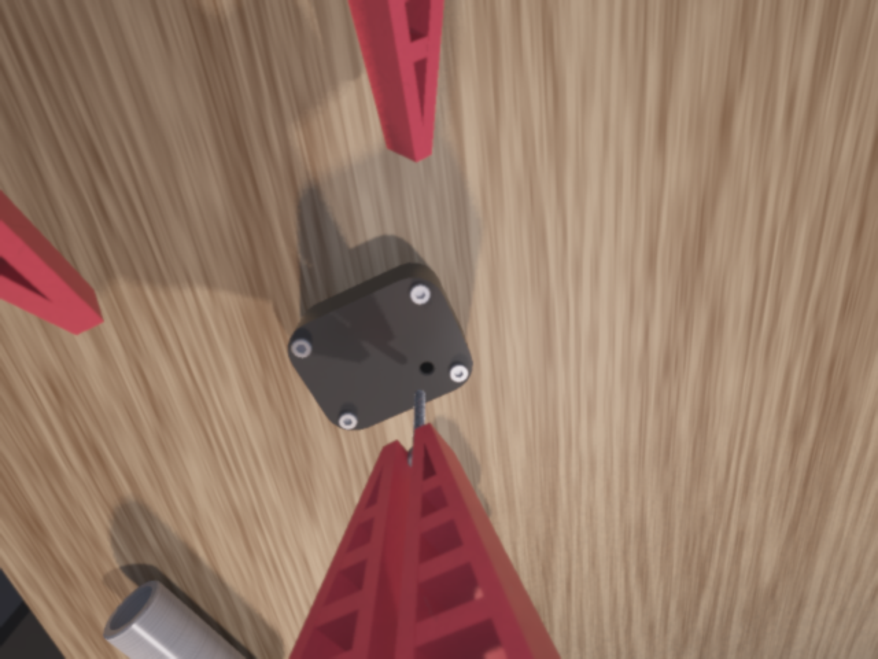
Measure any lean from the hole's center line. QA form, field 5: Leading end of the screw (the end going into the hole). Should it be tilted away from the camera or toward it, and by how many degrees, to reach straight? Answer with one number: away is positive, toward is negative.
5°

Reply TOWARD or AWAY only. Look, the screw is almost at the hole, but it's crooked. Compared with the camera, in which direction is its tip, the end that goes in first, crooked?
TOWARD

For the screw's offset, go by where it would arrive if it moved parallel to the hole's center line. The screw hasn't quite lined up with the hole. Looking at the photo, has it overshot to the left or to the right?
It has overshot to the left.

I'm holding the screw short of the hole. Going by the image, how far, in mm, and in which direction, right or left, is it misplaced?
2.6 mm, left

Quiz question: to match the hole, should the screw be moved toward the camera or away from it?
Toward it

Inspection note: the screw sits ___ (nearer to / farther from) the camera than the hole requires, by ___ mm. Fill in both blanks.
Farther from, 2.0 mm

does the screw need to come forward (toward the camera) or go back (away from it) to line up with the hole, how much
forward, 2.0 mm

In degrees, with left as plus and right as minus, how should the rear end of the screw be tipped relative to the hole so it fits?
-3°

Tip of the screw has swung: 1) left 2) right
2
